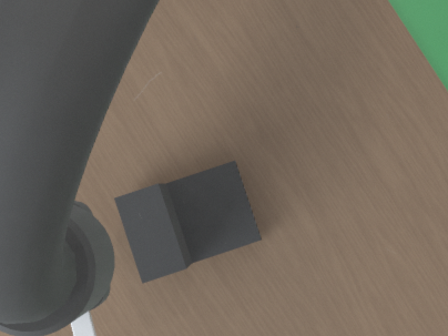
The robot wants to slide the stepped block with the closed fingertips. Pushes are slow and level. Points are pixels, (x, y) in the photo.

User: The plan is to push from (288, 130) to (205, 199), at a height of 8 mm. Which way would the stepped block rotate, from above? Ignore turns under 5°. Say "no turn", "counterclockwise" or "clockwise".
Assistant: no turn
